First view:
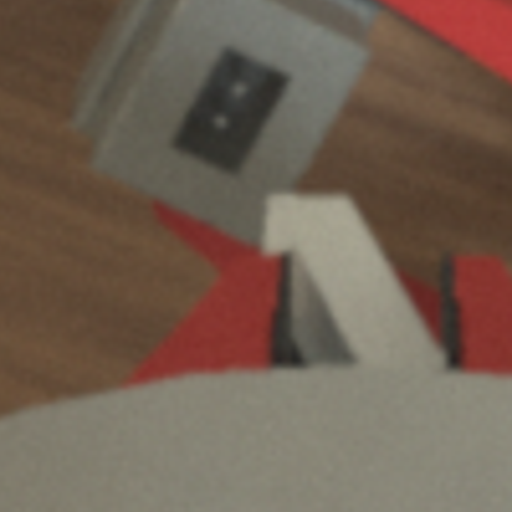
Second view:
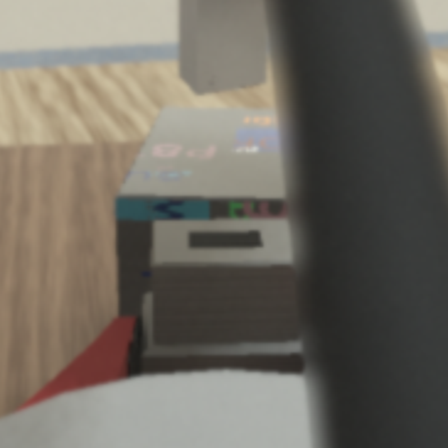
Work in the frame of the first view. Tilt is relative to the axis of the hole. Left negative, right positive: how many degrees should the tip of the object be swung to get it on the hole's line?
9°

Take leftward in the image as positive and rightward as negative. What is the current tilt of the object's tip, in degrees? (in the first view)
9°

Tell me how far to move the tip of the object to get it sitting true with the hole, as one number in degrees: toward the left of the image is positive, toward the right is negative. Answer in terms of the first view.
-9°

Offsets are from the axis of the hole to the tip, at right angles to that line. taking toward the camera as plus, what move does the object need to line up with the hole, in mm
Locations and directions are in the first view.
+3.4 mm

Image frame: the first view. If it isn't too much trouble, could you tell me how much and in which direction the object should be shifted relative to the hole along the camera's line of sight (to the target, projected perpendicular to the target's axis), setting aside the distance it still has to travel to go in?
3.4 mm toward the camera

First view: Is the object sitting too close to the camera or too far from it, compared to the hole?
Too far

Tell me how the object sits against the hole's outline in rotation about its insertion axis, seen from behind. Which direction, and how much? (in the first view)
Counterclockwise, 21 degrees

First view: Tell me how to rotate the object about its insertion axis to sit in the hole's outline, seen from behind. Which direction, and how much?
Clockwise, 21 degrees

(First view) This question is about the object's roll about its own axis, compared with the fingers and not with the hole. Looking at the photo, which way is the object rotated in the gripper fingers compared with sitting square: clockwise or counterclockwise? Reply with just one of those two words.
clockwise

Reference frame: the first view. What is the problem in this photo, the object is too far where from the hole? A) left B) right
B

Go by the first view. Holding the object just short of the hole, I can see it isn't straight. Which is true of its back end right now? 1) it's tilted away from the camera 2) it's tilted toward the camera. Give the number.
1
